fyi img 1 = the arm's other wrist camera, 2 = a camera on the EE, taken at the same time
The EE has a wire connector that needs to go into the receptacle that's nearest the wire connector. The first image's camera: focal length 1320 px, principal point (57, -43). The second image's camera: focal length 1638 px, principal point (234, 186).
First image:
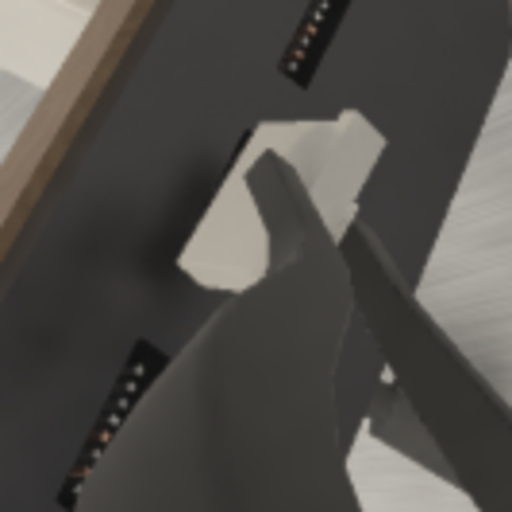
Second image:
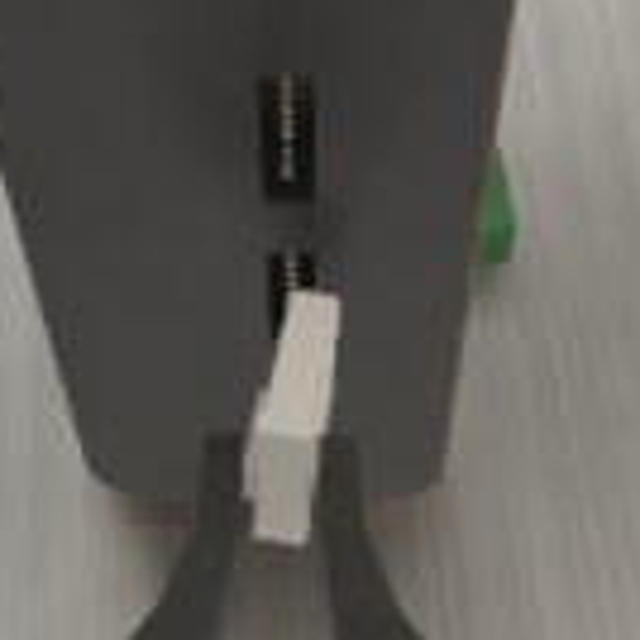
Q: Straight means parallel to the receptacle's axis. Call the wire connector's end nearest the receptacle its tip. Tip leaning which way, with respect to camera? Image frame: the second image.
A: Away from the camera.
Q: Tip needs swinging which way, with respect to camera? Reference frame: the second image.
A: Toward the camera.
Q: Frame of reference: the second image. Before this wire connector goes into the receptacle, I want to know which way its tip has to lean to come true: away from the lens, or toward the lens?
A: Toward the lens
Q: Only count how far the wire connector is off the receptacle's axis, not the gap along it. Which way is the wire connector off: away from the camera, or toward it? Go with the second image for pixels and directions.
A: toward
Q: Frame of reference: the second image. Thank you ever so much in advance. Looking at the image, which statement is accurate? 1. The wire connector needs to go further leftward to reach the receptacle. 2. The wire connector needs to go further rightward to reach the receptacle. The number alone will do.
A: 1
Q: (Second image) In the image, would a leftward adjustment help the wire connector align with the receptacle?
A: Yes
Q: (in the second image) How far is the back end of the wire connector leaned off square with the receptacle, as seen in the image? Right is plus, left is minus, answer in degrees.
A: -10.0°
